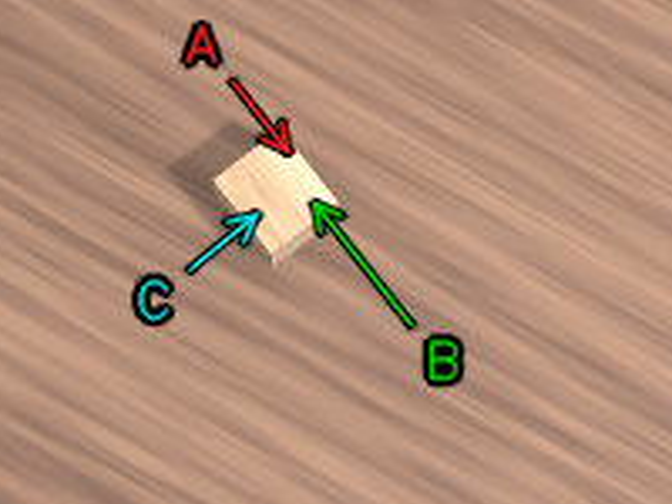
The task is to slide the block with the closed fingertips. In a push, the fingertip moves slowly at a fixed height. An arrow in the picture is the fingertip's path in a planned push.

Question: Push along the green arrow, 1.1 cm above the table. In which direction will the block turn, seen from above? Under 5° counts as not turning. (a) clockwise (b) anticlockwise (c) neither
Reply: b
